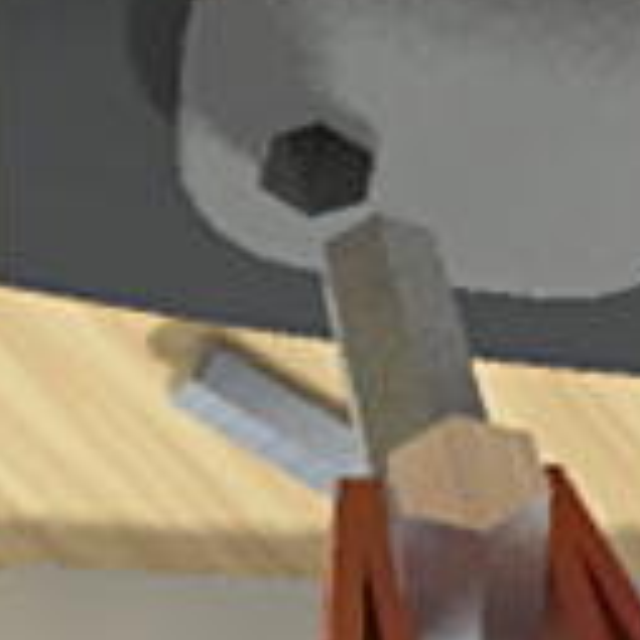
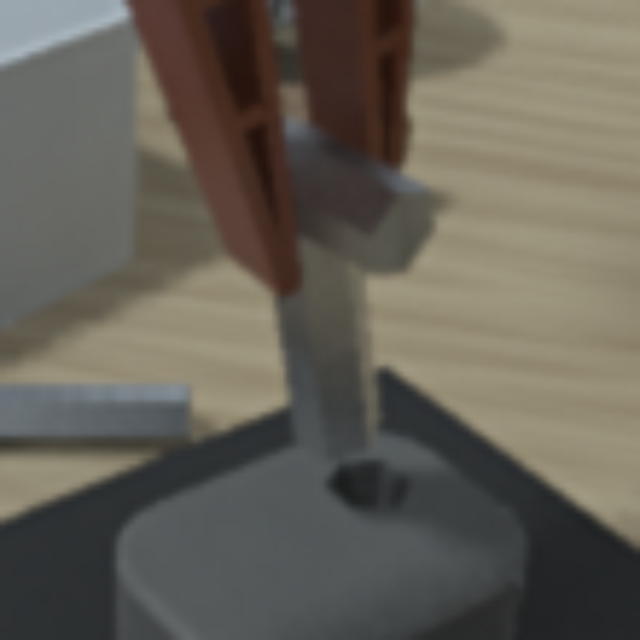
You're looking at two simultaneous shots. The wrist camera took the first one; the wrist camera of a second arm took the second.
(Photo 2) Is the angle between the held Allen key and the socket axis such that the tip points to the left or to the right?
Right
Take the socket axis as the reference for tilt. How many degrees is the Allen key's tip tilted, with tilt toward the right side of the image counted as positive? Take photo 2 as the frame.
8°
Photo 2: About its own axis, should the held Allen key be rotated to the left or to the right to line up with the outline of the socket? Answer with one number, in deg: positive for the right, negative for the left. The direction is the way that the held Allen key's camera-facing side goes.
-7
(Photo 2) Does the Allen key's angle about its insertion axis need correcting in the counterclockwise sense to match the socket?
No.
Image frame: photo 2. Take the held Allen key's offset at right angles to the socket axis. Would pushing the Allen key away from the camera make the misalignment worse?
No
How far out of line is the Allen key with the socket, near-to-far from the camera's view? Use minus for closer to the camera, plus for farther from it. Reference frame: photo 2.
-4.7 mm
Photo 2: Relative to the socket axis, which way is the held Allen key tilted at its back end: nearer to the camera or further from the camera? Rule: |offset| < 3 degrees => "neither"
Nearer
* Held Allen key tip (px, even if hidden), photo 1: (377, 256)
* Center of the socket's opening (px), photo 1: (315, 170)
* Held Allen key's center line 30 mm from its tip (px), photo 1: (448, 541)
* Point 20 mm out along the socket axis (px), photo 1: (277, 337)
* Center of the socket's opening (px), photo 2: (368, 484)
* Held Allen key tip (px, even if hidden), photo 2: (338, 432)
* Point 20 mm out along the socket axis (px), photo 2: (383, 338)
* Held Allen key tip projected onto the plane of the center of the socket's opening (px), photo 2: (331, 506)
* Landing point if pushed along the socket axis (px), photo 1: (391, 173)
